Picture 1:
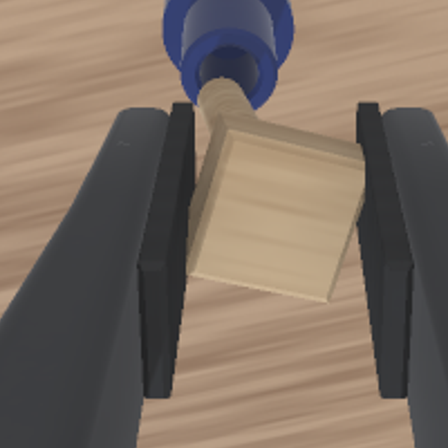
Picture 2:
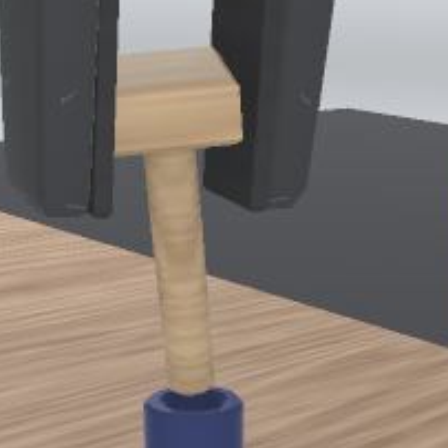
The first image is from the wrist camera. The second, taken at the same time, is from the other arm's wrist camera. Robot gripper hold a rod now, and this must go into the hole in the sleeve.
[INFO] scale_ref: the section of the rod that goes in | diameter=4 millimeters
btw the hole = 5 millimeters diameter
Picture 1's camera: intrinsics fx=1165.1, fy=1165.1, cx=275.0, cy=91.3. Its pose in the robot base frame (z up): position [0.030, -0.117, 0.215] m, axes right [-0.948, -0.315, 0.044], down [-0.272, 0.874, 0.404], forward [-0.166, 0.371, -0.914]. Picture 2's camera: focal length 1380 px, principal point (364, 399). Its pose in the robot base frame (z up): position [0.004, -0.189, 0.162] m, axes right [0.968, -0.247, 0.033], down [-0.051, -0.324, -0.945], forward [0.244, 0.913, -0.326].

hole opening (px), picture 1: (229, 75)
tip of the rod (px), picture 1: (220, 99)
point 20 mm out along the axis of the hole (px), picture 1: (231, 188)
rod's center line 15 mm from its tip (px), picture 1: (249, 157)
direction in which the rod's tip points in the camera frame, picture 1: [-0.19, -0.28, 0.94]
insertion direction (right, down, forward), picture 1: [-0.04, -0.40, 0.91]
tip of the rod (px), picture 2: (191, 386)
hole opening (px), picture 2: (193, 399)
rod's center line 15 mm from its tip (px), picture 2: (175, 219)
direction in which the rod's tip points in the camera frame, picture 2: [0.02, 0.87, 0.49]
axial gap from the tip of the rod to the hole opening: 0.5 mm
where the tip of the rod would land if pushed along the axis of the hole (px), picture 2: (191, 391)
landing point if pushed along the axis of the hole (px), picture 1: (220, 96)
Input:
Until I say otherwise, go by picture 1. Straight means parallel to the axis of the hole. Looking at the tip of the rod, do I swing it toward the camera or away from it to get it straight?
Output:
Toward
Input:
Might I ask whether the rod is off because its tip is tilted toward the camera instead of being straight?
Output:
No
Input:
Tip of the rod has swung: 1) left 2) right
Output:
1
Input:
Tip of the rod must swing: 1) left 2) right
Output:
2
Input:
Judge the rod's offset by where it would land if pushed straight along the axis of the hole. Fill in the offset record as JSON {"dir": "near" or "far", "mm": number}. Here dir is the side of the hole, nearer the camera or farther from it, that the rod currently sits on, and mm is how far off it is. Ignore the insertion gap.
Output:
{"dir": "far", "mm": 2.0}
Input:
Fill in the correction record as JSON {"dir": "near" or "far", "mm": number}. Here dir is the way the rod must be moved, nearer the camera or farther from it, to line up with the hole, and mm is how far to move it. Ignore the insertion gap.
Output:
{"dir": "near", "mm": 2.0}
